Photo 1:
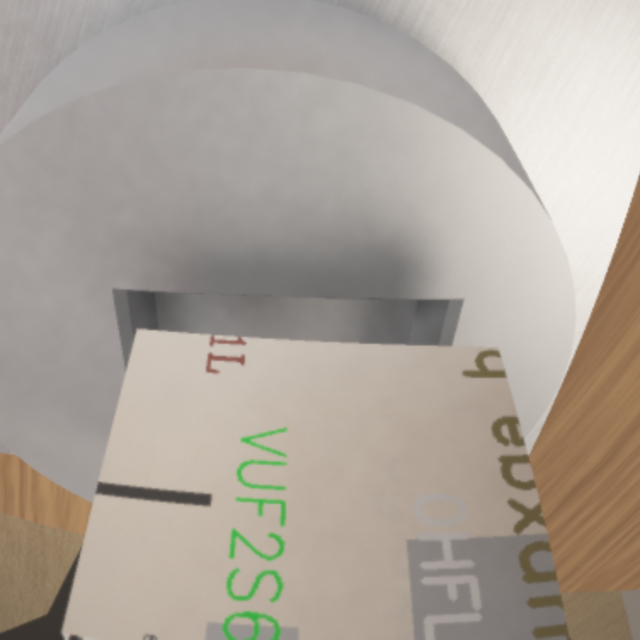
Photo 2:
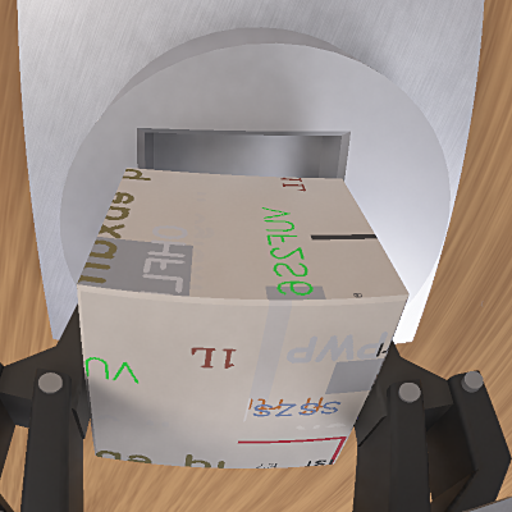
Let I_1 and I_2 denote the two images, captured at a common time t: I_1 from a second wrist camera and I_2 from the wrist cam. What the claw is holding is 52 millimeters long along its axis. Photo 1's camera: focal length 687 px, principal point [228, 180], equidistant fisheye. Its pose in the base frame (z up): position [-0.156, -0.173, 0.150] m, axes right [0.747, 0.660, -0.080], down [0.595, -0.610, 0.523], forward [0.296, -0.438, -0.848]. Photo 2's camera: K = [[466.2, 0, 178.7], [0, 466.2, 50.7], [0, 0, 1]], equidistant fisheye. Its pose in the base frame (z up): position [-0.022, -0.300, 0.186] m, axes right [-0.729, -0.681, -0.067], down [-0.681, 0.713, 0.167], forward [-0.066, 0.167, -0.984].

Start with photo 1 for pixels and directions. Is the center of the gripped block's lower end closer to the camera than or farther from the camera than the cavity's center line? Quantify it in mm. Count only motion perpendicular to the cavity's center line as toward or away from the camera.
Closer, 5.0 mm
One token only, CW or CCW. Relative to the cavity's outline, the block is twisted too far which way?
CW
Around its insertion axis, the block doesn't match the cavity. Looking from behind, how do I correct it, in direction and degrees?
Counter-clockwise by 2°
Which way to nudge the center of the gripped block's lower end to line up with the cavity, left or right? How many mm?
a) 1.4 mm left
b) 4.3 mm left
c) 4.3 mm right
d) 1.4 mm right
b
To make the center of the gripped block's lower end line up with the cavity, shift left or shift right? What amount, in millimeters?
Left, 4.3 mm
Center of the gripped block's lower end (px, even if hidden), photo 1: [304, 447]
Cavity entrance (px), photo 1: [282, 410]
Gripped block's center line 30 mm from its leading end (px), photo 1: [301, 594]
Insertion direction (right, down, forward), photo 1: [0.08, -0.52, 0.85]
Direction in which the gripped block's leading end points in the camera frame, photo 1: [0.08, -0.52, 0.85]
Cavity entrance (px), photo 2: [239, 225]
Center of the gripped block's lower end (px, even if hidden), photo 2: [226, 262]
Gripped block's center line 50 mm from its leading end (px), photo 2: [230, 398]
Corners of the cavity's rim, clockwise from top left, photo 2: [143, 134], [343, 137], [318, 295], [146, 293]
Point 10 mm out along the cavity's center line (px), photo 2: [241, 242]
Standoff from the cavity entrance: 13.0 mm
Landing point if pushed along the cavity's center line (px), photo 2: [225, 239]
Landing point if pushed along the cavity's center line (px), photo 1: [304, 394]
